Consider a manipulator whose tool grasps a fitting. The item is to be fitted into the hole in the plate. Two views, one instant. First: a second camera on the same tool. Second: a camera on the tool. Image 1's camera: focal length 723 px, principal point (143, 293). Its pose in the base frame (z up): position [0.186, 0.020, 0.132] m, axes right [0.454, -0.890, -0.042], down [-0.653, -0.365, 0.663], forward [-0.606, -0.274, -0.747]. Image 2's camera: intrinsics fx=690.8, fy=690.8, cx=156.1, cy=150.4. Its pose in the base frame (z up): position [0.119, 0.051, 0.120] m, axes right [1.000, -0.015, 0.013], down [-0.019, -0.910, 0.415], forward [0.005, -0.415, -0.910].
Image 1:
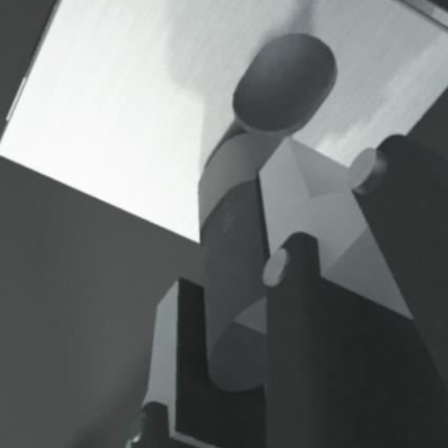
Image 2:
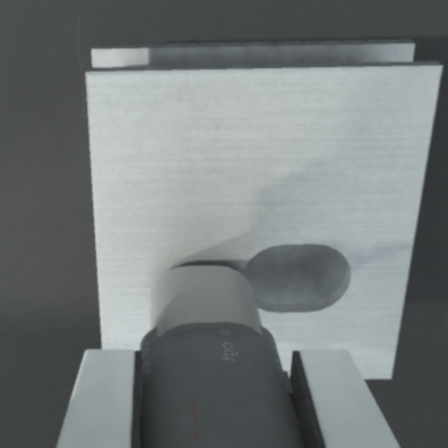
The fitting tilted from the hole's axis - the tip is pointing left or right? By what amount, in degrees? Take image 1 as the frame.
Left, 1 degree
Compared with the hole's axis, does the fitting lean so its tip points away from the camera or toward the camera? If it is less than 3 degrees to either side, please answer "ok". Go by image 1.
ok
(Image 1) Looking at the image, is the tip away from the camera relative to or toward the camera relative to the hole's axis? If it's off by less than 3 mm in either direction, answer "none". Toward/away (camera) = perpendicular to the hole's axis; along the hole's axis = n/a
Away
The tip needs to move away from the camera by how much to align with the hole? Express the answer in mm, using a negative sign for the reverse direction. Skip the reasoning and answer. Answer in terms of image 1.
-14.7
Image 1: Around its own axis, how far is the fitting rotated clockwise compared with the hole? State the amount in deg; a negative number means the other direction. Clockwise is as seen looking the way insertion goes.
+1
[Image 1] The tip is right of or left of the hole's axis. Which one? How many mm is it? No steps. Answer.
Left, 9.6 mm
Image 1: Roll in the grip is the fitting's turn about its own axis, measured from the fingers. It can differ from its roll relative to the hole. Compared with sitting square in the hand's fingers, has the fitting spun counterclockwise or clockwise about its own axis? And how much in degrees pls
0 degrees
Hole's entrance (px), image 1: (283, 88)
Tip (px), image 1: (242, 175)
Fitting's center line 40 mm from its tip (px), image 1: (261, 323)
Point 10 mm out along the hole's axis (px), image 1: (290, 117)
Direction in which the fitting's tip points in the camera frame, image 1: [0.03, -0.65, 0.76]
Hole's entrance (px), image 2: (296, 279)
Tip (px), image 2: (200, 296)
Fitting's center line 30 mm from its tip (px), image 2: (219, 425)
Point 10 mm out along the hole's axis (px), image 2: (307, 314)
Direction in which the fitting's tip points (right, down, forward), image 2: [-0.03, -0.42, 0.91]
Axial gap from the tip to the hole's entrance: 1.3 mm
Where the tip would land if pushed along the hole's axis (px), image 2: (200, 292)
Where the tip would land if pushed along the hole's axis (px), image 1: (241, 171)
